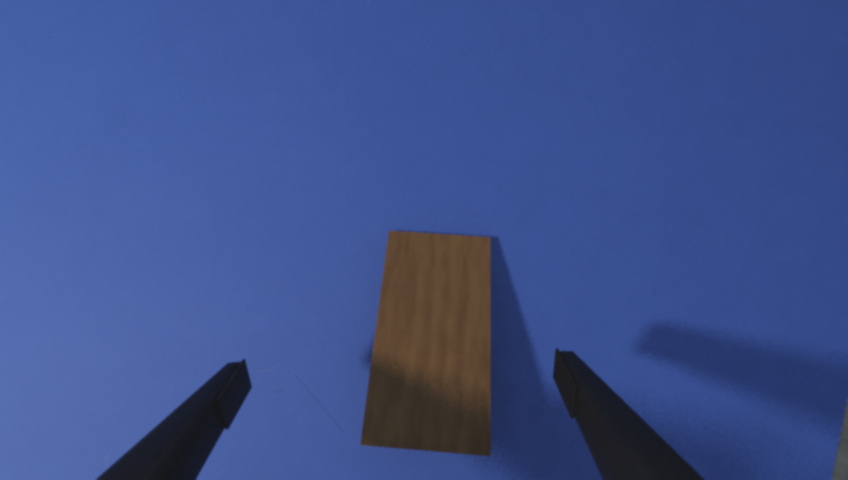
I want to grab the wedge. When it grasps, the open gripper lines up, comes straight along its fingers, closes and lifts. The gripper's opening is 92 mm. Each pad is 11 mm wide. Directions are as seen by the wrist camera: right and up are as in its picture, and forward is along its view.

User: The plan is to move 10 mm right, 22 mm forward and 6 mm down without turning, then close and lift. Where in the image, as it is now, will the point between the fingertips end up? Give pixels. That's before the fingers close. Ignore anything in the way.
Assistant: [431, 365]

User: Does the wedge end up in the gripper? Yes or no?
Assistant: Yes

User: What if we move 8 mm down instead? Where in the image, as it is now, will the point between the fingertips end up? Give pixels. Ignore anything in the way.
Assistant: [400, 394]

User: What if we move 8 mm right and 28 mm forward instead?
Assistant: [425, 343]

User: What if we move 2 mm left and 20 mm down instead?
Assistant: [393, 433]

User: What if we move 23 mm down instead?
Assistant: [400, 444]
